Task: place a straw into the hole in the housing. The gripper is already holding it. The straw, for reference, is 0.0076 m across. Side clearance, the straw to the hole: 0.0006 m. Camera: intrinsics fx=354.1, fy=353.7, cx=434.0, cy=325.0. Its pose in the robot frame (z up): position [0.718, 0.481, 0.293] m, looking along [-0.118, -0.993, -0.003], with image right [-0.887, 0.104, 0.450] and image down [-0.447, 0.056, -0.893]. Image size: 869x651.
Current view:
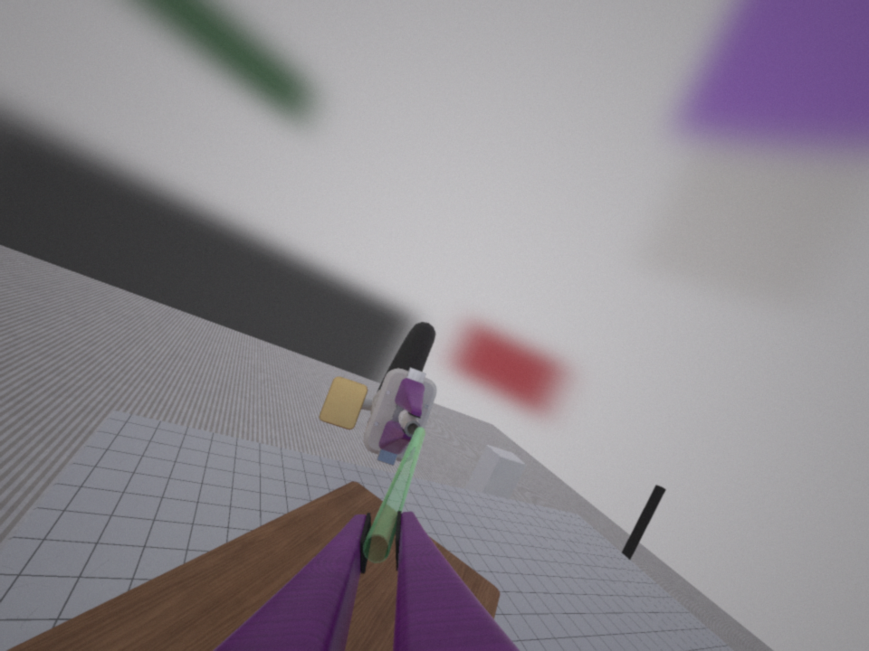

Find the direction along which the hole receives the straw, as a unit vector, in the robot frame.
[0.00, -0.99, -0.14]
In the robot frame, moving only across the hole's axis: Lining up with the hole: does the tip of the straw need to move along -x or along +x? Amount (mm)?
+x, 0.2 mm
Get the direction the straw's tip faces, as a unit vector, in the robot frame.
[-0.19, -0.98, -0.07]
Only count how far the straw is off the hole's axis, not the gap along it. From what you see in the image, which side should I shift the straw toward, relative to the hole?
The left
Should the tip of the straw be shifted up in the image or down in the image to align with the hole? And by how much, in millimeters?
Down, 3.6 mm
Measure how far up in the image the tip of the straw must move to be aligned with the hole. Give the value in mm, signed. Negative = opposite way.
-3.6
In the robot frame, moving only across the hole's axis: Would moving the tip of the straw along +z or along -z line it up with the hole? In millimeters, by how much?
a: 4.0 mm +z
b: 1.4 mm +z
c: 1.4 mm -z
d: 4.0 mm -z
d
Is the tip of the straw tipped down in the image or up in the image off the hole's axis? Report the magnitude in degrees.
Down, 1°
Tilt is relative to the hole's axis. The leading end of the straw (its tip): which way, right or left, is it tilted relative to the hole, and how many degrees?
Right, 12°
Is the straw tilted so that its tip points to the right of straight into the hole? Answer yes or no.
yes
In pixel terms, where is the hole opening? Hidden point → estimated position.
(412, 428)
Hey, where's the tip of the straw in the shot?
(420, 432)
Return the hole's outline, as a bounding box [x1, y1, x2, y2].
[407, 423, 418, 434]
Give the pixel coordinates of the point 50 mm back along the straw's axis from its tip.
(413, 450)
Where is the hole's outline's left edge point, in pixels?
(407, 429)
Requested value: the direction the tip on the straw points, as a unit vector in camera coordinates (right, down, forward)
[0.04, 0.09, 0.99]
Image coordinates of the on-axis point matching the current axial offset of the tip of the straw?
(417, 437)
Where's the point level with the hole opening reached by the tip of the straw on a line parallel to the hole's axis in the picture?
(415, 424)
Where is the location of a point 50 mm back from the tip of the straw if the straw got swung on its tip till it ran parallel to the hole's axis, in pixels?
(431, 452)
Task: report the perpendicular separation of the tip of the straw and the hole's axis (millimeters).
4.1 mm
